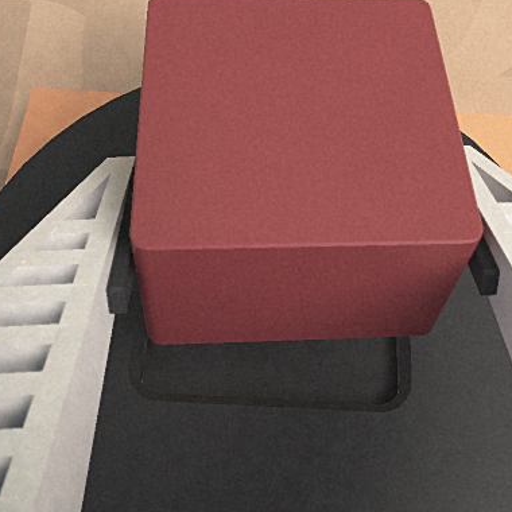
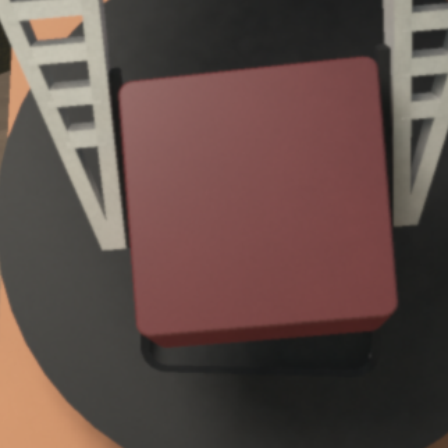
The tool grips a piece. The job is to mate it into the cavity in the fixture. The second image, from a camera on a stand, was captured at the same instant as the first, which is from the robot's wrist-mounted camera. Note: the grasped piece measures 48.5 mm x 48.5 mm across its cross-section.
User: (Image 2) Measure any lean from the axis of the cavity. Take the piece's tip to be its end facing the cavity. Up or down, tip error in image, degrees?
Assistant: Up 4°
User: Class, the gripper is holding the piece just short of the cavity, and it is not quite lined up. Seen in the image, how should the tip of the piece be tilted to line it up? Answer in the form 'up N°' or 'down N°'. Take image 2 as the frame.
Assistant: down 4°
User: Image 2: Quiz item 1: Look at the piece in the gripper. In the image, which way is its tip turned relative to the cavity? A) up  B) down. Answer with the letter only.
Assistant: A
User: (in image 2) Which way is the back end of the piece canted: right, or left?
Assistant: It's canted left.
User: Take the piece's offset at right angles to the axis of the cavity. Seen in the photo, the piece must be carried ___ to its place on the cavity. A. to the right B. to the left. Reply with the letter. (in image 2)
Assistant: A
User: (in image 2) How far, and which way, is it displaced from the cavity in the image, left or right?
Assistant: 1 mm left
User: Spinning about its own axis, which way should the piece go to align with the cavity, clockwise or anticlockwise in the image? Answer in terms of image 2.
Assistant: It should go clockwise.
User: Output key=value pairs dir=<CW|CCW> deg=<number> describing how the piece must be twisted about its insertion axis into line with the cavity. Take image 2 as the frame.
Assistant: dir=CW deg=6
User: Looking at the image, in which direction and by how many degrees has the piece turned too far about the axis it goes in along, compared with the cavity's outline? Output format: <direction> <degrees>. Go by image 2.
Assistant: counterclockwise 6
